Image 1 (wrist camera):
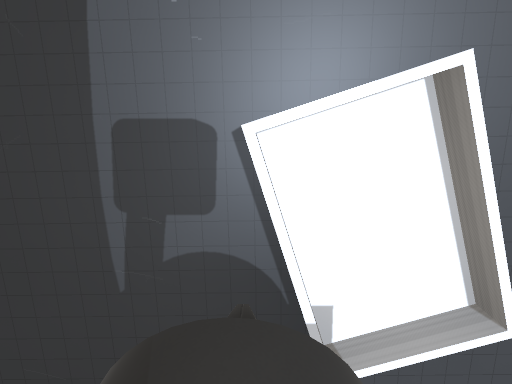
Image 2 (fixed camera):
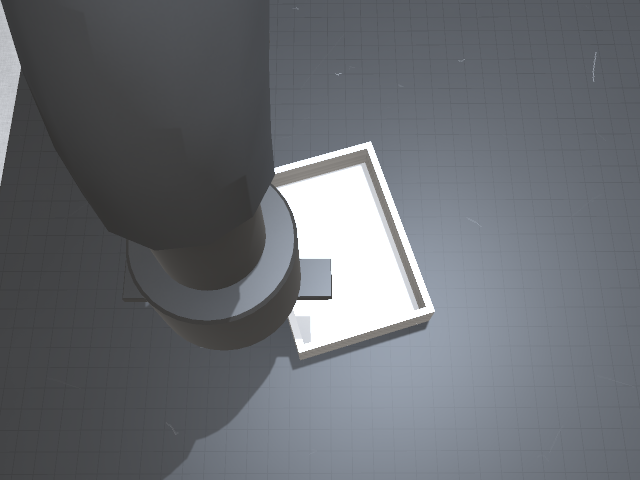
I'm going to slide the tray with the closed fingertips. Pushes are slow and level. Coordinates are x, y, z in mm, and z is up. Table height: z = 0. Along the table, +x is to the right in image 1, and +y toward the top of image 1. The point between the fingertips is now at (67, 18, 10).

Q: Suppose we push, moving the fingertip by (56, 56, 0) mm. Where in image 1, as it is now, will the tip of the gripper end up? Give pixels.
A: (379, 187)

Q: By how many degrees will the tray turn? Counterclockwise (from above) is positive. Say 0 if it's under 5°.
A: -26
